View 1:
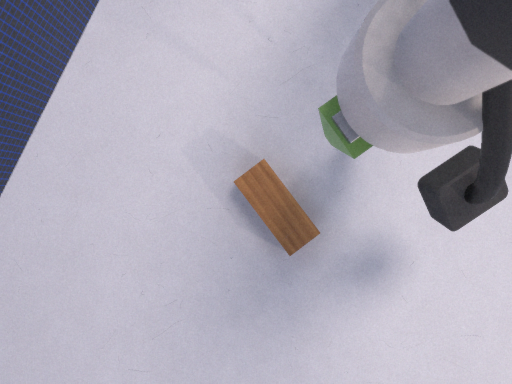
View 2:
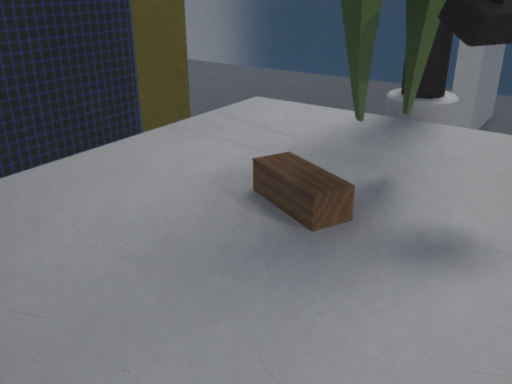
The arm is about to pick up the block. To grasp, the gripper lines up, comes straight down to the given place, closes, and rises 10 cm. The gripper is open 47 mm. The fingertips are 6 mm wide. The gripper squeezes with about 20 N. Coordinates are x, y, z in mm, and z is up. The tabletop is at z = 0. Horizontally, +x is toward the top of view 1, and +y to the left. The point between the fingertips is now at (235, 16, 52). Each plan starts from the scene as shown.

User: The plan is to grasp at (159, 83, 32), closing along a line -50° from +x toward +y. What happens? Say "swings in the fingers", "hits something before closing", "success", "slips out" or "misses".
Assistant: misses

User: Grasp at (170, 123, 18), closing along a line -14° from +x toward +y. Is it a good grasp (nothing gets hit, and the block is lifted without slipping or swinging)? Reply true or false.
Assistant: false

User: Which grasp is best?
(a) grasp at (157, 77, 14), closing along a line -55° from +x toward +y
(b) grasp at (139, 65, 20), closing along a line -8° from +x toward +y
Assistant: (a)

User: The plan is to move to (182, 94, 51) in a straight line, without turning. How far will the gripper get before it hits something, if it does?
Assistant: All the way

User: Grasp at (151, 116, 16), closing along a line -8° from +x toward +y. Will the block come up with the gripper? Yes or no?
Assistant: No

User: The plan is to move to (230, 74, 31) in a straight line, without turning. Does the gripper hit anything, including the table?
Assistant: No.

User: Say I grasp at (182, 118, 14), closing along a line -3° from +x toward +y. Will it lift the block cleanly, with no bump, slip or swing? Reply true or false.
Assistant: false

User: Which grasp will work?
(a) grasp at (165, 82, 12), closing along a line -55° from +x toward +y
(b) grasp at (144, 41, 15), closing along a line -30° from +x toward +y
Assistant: (a)

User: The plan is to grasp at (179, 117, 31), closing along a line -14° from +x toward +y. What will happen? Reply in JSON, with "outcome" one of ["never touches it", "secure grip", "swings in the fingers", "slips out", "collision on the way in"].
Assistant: {"outcome": "never touches it"}

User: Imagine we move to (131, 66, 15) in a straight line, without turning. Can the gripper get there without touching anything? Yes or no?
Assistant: No

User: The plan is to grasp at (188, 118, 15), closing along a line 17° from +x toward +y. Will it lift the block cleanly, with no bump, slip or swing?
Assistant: No.
